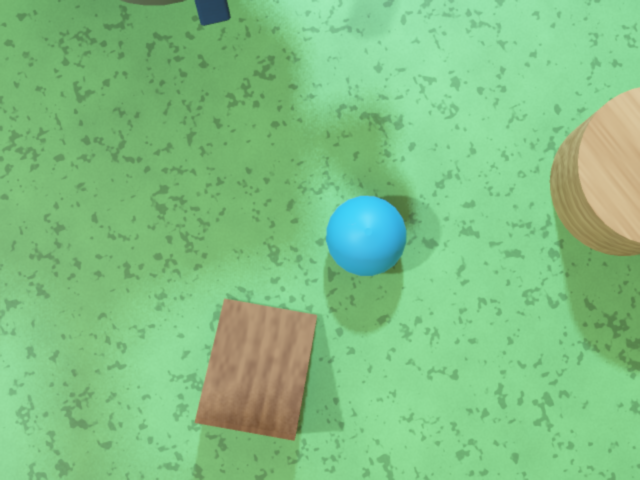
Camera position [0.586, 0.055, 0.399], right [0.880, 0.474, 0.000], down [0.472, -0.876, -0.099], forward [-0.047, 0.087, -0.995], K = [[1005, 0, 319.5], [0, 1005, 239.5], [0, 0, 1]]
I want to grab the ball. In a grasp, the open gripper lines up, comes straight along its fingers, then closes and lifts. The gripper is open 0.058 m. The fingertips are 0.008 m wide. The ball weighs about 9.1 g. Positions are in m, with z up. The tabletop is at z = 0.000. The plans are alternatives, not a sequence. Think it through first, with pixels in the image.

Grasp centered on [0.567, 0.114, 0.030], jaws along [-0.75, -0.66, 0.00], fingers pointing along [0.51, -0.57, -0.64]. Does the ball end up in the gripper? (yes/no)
Open fingertips: [273, 193] and [425, 157]
Their height above the table: 0.030 m
Way in: clear.
Between the pads: nothing. They close 0.011 m short of it.
Answer: no

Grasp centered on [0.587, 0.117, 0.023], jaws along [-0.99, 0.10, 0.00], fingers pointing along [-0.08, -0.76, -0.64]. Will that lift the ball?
Open fingertips: [334, 153] and [462, 239]
Their height above the table: 0.023 m
Way in: clear.
Between the pads: nothing. They close 0.004 m short of it.
Answer: No
